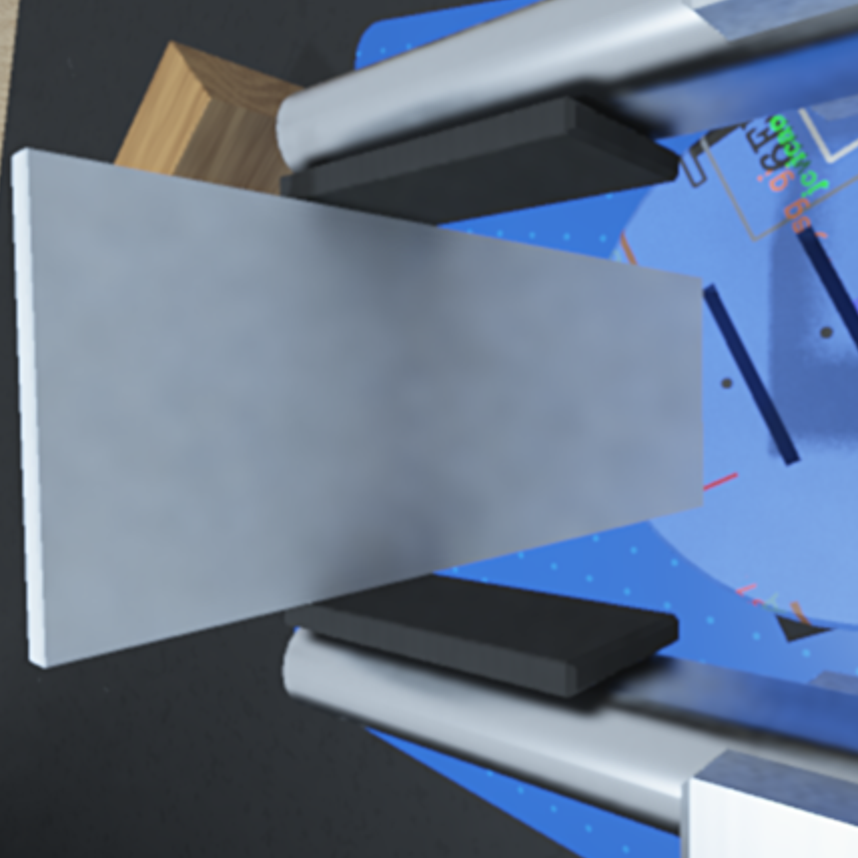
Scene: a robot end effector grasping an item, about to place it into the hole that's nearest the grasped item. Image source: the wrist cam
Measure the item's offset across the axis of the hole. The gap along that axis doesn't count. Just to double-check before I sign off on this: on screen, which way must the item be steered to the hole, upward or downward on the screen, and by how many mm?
Upward, 3.4 mm

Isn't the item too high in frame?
No

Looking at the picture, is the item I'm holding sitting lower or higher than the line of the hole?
lower

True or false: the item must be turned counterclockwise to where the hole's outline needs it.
True

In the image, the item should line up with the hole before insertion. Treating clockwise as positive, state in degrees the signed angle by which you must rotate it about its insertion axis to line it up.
-25.9°

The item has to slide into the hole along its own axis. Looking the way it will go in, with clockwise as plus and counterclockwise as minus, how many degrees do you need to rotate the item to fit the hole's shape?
-25.9°

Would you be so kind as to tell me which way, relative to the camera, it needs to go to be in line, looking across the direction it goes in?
Away from the camera

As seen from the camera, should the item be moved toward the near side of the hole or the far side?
far

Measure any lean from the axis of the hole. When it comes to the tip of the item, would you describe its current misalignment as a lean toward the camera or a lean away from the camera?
Toward

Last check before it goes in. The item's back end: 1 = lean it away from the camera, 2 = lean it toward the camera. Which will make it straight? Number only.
2

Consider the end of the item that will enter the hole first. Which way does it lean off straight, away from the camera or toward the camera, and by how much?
Toward the camera, 2.4°
